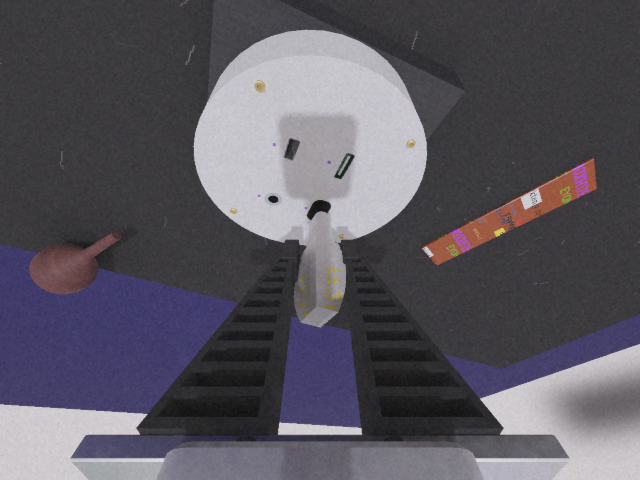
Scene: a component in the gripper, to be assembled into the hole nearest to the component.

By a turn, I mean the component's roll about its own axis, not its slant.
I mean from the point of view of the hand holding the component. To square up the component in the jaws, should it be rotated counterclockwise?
yes
